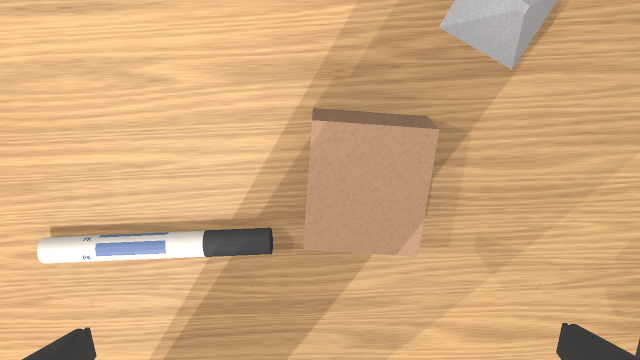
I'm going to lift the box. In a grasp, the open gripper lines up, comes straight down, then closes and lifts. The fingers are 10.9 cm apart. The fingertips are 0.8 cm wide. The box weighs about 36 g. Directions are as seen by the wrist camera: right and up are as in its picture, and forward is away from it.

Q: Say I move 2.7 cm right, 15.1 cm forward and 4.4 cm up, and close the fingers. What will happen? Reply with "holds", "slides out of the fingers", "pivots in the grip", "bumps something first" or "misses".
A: holds

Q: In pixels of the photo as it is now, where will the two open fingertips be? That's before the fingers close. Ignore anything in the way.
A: (273, 169) and (466, 166)

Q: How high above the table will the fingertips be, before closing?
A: 1.3 cm
